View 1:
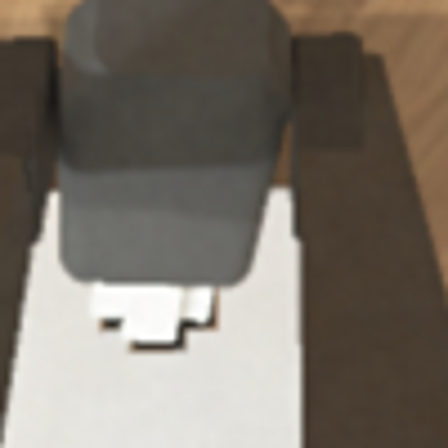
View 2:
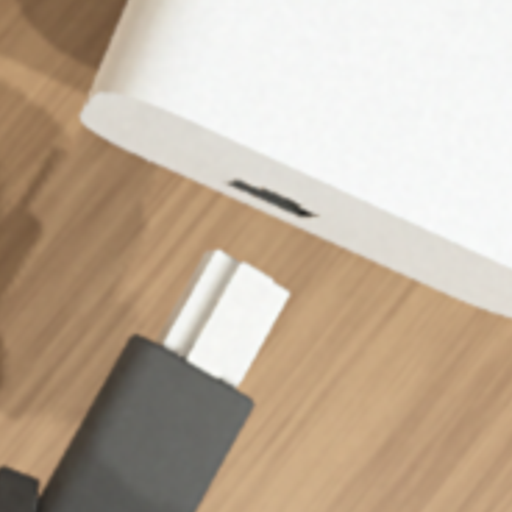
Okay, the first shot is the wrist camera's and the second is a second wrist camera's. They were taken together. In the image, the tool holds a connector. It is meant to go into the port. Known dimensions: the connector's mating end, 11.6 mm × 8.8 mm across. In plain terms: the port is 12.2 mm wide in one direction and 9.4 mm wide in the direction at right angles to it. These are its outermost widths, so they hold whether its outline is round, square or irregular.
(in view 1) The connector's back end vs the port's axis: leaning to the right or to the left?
right
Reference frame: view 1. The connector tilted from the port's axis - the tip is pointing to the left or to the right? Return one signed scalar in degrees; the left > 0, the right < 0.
7
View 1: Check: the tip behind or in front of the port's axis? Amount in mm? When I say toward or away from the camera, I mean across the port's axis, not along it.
in front, 2.9 mm
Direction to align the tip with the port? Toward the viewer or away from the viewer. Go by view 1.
away
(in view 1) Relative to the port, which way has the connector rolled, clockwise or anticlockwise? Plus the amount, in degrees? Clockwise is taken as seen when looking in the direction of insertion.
0 degrees
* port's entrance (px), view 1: (160, 295)
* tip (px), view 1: (150, 286)
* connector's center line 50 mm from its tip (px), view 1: (178, 56)
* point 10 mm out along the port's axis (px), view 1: (152, 260)
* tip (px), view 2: (247, 270)
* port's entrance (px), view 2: (271, 199)
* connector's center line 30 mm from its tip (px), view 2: (139, 462)
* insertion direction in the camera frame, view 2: [0.38, -0.92, 0.06]
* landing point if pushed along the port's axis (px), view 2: (277, 197)
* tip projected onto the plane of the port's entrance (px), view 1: (158, 323)
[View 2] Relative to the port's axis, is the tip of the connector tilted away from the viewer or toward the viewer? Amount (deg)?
away, 2 degrees
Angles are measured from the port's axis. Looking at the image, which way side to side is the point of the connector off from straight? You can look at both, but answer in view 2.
Right
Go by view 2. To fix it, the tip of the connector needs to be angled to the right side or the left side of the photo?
It needs to be angled to the left side.
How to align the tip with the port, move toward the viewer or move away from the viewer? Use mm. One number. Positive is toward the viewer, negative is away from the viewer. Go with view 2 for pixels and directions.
-2.9
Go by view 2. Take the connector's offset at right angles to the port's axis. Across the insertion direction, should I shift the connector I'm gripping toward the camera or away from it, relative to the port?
I should shift it away from the camera.
